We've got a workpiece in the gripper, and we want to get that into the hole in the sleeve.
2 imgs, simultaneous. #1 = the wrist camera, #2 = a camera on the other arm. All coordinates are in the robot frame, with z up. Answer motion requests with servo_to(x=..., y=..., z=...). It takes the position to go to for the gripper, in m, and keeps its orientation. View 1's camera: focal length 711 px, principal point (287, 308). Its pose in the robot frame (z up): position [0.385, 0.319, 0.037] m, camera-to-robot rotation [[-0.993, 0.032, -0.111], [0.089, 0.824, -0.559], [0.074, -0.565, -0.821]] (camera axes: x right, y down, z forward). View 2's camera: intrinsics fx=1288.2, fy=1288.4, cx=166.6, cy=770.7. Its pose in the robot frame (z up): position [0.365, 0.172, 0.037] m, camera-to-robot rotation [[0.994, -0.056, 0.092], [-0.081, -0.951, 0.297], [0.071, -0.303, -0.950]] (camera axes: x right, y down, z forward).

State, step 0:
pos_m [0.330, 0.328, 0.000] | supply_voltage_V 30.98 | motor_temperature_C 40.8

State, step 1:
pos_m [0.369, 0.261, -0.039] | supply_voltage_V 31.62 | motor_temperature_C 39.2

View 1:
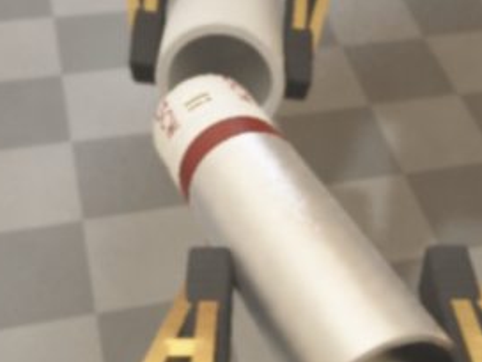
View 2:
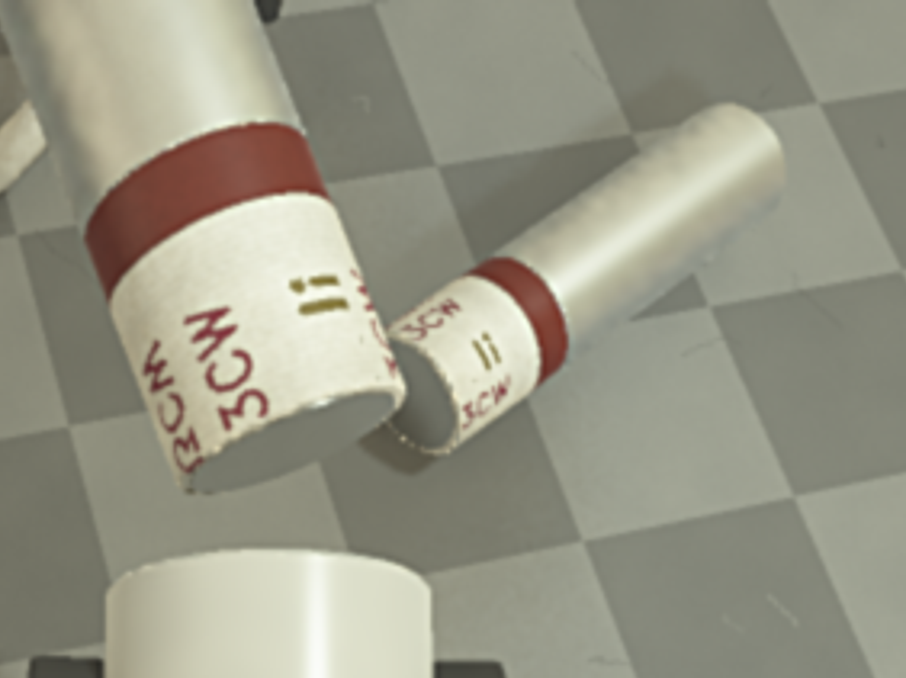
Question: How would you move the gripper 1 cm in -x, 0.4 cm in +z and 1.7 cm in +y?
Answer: servo_to(x=0.359, y=0.278, z=-0.035)
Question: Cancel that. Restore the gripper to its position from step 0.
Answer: servo_to(x=0.330, y=0.328, z=0.000)
